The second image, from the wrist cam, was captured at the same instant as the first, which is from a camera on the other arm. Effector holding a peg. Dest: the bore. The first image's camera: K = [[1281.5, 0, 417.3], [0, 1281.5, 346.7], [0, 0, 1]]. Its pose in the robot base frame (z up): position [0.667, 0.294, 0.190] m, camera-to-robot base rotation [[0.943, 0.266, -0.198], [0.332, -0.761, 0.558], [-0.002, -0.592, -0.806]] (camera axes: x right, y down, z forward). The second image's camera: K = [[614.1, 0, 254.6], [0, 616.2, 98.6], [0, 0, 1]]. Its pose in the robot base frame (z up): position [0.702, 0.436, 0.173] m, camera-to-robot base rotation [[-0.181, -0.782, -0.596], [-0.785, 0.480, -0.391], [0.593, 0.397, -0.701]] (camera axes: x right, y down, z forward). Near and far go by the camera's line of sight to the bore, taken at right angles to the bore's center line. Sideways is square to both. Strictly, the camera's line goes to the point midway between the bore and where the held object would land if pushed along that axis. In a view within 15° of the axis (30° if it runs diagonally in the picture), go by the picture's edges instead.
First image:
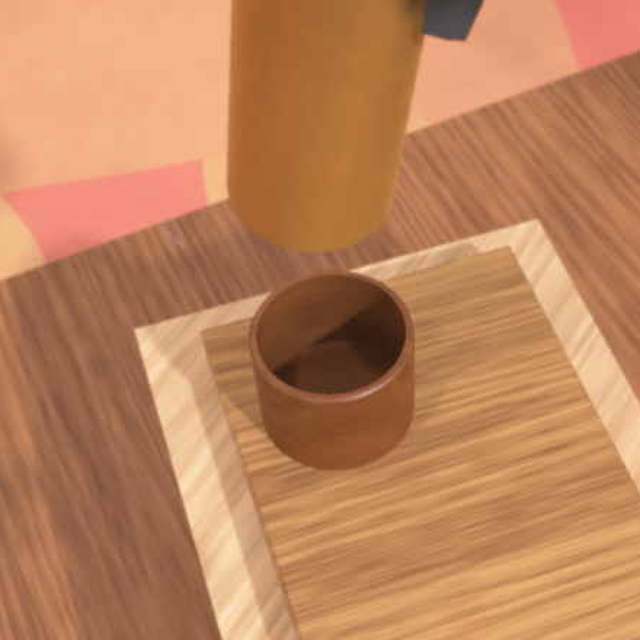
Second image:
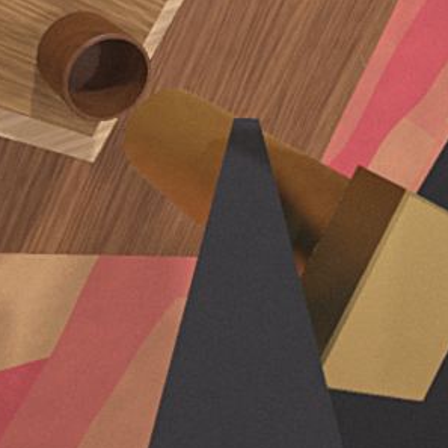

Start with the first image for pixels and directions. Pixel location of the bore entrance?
[331, 332]

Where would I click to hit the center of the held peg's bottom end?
[310, 184]

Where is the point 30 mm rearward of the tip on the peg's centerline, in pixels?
[329, 14]

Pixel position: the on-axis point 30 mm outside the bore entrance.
[318, 197]

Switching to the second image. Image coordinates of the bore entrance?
[109, 79]

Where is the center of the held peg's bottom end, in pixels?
[169, 134]

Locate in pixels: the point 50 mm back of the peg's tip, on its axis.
[304, 228]

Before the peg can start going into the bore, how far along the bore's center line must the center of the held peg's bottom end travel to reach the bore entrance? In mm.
31.9 mm

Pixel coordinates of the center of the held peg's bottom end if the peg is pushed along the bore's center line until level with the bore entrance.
[110, 82]

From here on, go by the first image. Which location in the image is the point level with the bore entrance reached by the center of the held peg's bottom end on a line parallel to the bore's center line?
[325, 330]

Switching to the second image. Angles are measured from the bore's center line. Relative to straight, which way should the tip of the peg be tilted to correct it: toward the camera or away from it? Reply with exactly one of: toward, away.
toward

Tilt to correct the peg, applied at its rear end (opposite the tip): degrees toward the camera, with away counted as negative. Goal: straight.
-8°

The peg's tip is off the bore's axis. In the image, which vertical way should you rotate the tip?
Up

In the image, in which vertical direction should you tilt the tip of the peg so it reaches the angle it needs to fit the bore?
Up

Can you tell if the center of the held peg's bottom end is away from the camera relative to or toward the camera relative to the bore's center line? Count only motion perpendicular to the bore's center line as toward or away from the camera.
Away

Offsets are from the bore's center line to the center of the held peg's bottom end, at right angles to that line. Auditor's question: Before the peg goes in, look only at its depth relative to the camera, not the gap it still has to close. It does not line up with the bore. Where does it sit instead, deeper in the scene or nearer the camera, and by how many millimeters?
Deeper in the scene, 0.9 mm
